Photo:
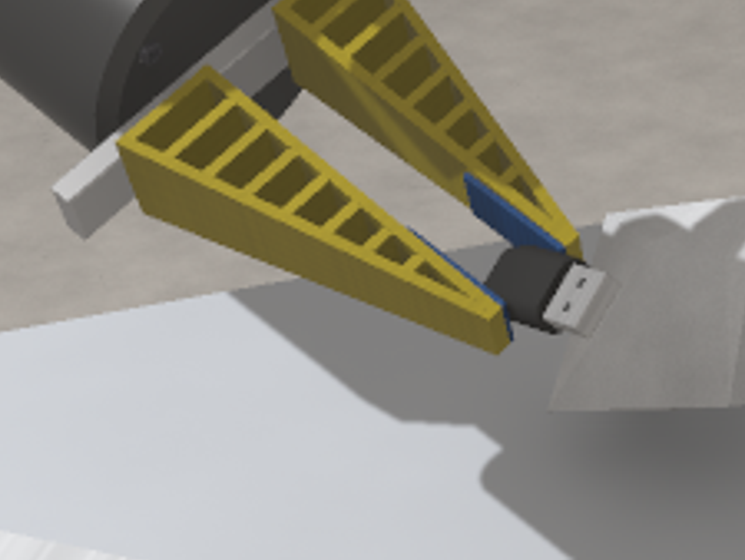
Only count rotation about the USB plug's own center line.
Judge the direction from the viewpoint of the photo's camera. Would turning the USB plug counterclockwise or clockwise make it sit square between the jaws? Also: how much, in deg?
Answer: 19 degrees clockwise
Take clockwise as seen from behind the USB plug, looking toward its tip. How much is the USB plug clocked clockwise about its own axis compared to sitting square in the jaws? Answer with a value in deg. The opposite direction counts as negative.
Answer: 19
